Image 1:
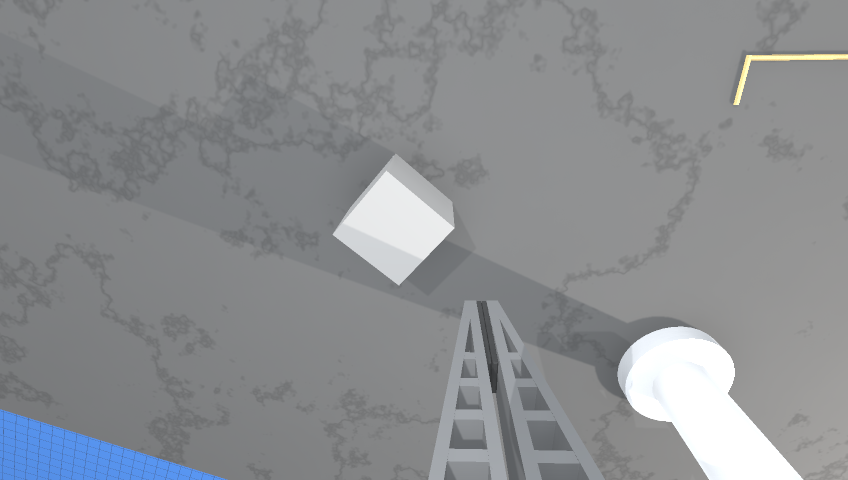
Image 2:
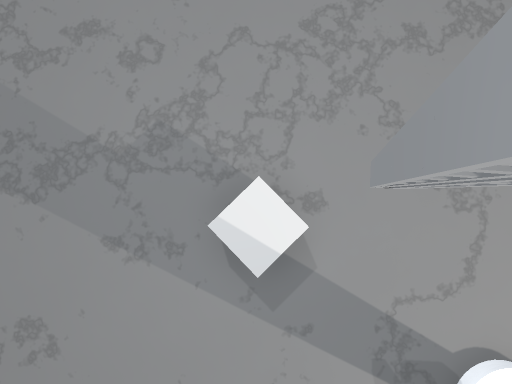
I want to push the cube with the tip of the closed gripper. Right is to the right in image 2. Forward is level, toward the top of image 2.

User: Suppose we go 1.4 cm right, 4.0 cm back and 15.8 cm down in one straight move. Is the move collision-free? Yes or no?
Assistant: Yes
